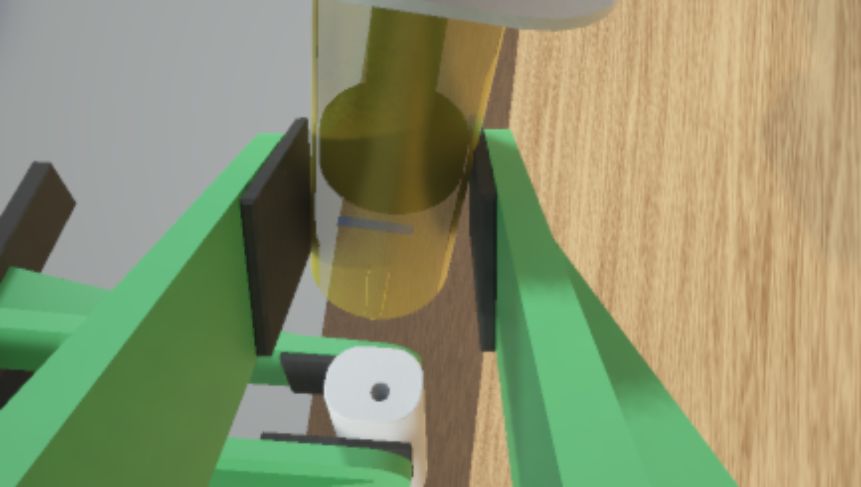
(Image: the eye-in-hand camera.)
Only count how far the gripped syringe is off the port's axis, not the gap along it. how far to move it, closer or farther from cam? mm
closer, 3 mm
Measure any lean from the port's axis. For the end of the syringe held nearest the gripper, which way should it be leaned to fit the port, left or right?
left
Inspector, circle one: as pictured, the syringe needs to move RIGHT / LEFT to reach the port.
Left
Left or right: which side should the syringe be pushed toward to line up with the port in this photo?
left
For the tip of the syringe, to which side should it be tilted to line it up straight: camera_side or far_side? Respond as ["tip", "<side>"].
["tip", "far_side"]
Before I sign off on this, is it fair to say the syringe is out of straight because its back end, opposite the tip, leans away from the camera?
Yes
